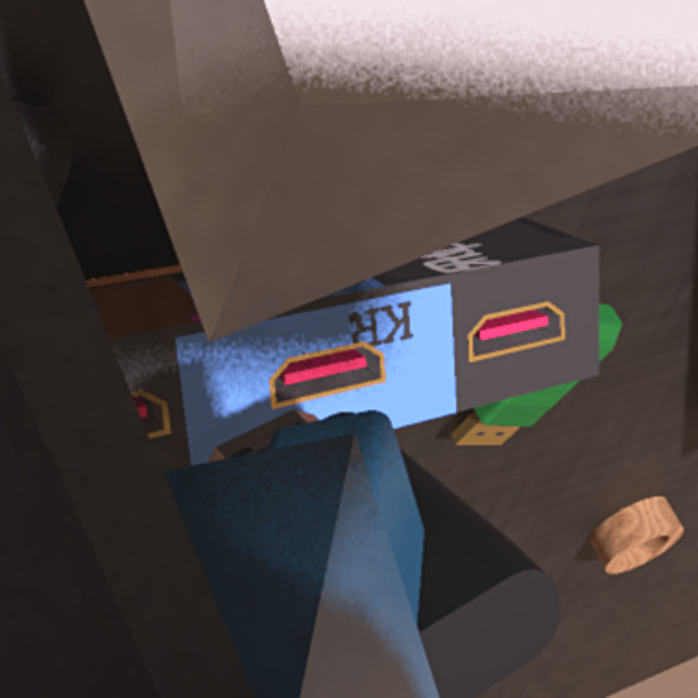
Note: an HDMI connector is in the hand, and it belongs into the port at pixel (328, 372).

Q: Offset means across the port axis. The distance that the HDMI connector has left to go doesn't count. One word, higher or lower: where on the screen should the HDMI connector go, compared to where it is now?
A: higher

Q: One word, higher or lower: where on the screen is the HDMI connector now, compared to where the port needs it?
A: lower

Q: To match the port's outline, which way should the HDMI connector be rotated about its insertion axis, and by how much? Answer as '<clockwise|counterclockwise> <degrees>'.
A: clockwise 12.4

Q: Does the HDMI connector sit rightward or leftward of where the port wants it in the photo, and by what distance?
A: Leftward, 12.5 mm

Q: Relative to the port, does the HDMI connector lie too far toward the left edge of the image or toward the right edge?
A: It lies too far toward the left edge.

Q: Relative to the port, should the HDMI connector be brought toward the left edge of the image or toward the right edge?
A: It should be brought toward the right edge.

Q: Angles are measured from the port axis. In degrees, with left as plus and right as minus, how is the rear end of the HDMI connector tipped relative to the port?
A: -2.3°
